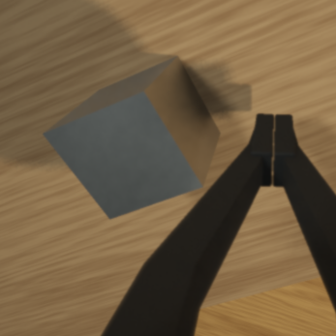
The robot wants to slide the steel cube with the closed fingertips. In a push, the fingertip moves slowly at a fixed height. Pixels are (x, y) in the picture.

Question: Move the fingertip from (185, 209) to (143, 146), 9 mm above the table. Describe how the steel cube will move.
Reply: It slides, and turns clockwise by about 30° (seen from above).
